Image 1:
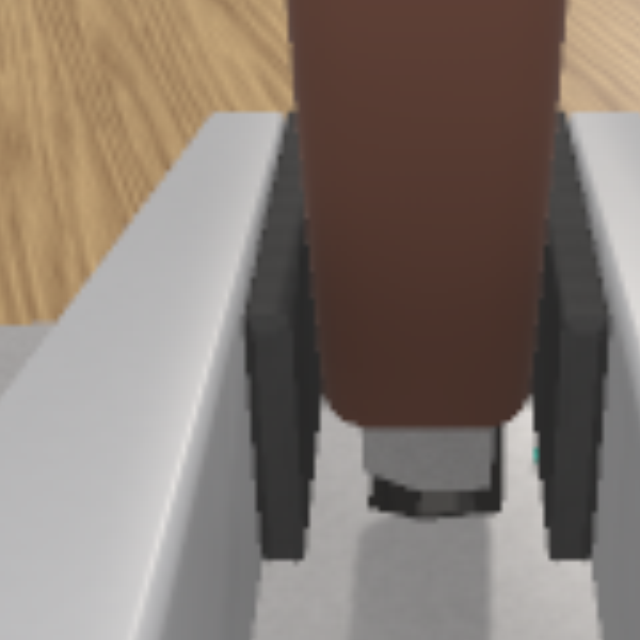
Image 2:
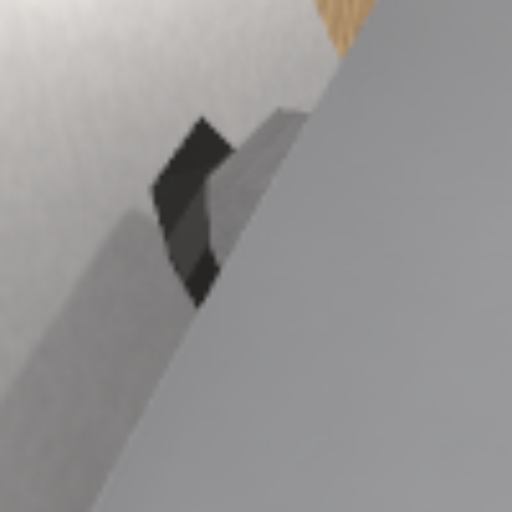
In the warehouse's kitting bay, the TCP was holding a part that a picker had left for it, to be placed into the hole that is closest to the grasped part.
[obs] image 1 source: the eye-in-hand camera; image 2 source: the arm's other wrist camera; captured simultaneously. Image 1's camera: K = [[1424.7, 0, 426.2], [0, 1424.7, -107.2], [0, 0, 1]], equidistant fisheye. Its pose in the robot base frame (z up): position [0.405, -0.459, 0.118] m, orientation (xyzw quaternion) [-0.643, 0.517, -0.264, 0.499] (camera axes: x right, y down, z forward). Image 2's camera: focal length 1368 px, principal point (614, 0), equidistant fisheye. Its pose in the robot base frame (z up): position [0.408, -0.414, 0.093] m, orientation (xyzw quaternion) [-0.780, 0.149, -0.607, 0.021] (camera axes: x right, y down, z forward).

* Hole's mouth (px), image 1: (437, 467)
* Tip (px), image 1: (426, 433)
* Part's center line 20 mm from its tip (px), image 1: (426, 225)
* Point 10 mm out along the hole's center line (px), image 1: (406, 344)
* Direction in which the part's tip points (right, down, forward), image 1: [0.00, 0.79, 0.61]
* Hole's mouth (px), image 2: (214, 219)
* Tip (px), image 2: (260, 205)
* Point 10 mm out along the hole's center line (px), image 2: (399, 186)
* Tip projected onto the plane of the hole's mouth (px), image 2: (214, 213)
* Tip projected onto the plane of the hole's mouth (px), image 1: (434, 464)
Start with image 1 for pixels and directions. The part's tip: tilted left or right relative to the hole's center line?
Left
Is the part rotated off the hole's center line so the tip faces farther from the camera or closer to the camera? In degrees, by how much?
17.3 degrees farther
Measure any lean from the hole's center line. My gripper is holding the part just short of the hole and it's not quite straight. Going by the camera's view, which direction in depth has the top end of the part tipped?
Toward the camera
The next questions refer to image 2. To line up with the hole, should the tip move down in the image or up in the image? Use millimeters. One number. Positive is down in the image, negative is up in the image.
0.3
